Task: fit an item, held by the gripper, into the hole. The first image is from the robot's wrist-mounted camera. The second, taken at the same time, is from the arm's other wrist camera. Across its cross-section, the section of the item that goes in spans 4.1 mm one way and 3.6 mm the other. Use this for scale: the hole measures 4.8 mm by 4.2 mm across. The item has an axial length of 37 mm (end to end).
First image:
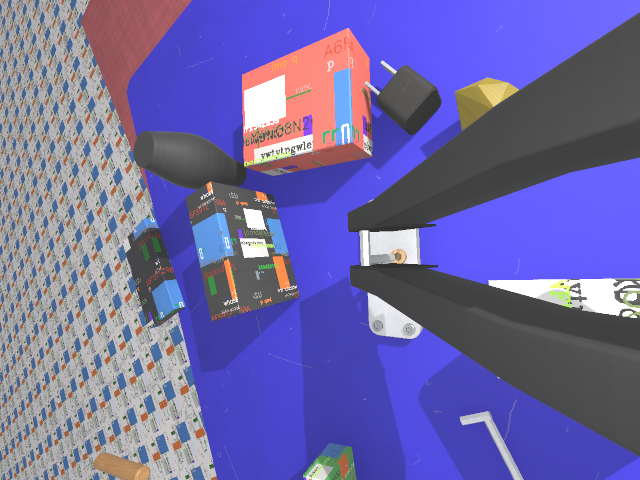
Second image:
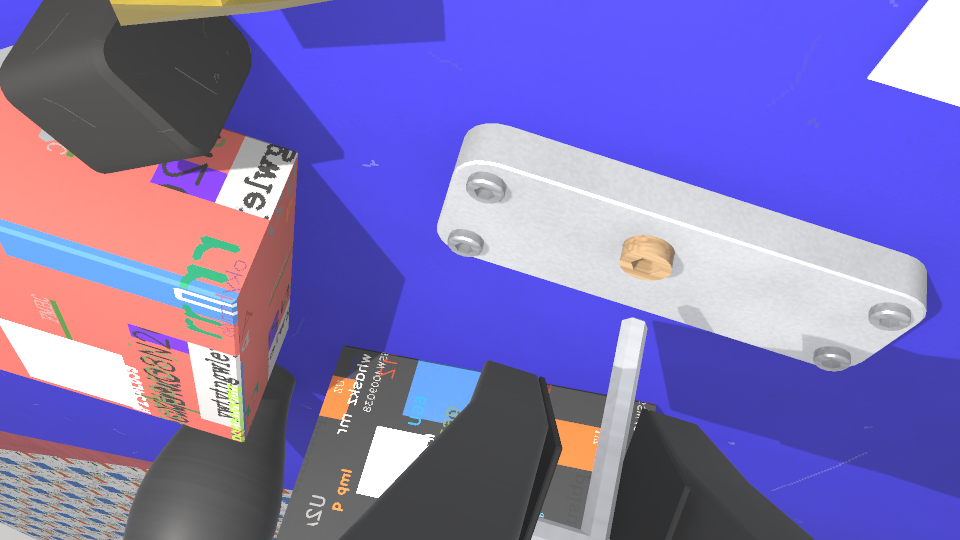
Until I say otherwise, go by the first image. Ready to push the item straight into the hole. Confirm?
Yes. It's lined up and straight, so push it straight in.
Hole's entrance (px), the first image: (397, 256)
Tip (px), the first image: (391, 257)
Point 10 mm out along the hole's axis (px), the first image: (391, 257)
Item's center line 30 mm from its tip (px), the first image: (370, 260)
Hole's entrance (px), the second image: (645, 266)
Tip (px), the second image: (635, 322)
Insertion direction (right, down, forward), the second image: [0.24, -0.84, 0.49]
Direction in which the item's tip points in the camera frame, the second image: [0.24, -0.84, 0.48]
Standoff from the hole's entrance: 10.2 mm
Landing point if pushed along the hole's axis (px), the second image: (645, 266)
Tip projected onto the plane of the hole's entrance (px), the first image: (397, 256)
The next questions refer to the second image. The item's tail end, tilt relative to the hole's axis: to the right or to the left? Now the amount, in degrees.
0 degrees
